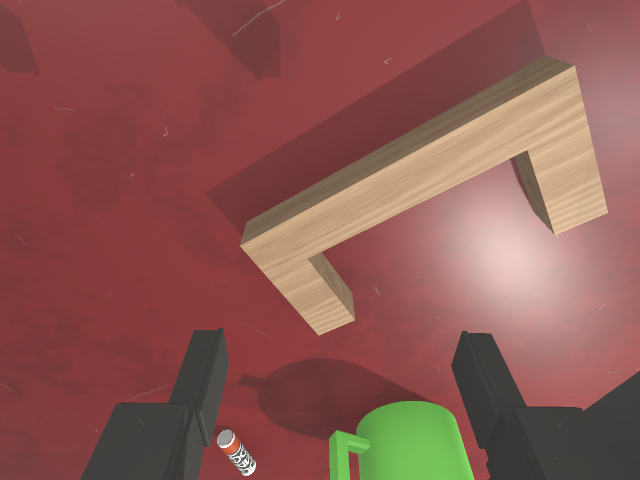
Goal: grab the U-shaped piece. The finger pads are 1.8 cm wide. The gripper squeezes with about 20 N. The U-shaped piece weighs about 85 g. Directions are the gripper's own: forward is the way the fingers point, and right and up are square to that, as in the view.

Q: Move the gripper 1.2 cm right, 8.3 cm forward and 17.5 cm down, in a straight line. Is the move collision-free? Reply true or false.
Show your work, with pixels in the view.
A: Path of the gripper's tip: (341, 347) to (340, 416)
Height above the table: 9.0 cm to 0.7 cm
After 16.7 cm, a finger hits the mug at (422, 468).
Answer: false

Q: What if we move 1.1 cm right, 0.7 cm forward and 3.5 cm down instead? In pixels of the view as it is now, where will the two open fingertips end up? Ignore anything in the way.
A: (266, 390) and (458, 392)

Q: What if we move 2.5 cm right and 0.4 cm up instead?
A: (299, 339) and (530, 342)
